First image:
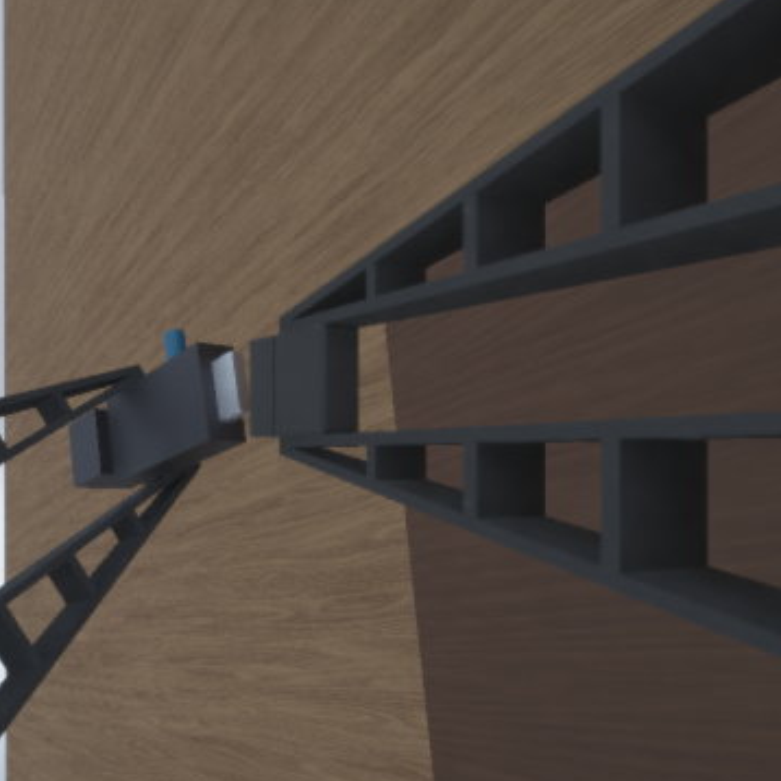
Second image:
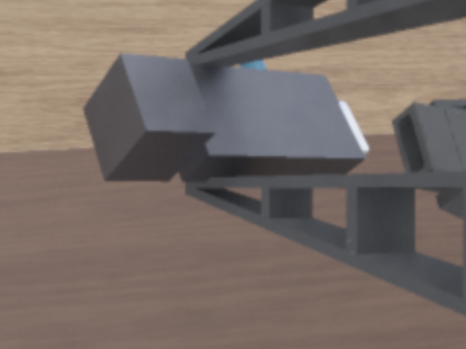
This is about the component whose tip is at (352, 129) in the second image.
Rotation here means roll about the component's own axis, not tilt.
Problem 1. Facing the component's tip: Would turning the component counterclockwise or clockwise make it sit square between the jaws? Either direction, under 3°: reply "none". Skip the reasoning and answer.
counterclockwise

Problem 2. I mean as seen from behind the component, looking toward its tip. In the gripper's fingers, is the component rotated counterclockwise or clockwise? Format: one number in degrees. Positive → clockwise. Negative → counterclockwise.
-31

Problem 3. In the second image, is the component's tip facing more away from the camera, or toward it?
away
